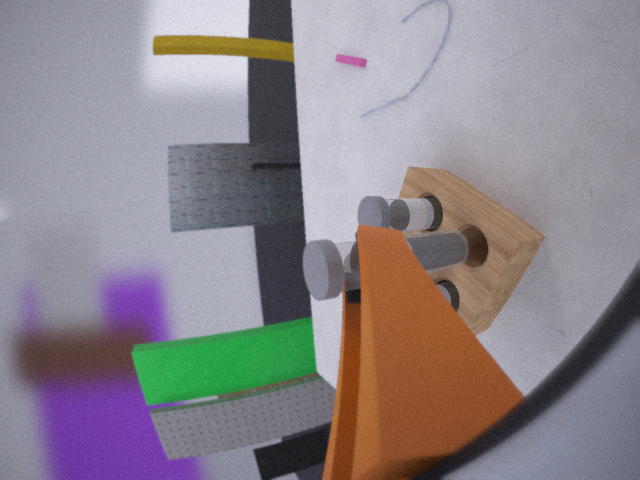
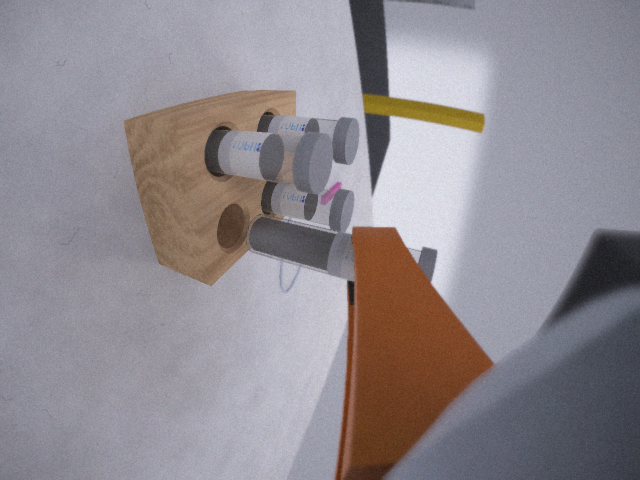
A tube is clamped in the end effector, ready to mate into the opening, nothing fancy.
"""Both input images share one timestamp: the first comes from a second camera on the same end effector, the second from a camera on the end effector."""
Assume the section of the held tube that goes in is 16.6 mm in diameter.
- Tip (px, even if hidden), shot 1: x=455, y=247
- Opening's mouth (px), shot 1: x=469, y=248
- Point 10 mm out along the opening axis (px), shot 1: x=457, y=250
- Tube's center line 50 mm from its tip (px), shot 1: x=367, y=262
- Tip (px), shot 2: x=256, y=232
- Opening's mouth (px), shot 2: x=234, y=227
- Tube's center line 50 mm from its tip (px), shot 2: x=374, y=263
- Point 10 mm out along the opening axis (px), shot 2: x=253, y=232
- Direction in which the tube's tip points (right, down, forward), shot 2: [-0.92, -0.23, 0.31]
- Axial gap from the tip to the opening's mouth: 10.4 mm
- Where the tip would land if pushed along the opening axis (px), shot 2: x=236, y=227
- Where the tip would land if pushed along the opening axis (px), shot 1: x=468, y=245
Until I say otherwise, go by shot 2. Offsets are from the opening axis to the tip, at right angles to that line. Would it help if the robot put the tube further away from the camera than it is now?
No
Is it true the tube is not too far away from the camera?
No
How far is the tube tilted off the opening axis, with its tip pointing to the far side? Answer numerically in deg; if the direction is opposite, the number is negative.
0.0
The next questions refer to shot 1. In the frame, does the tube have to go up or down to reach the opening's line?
It has to go down in the frame.
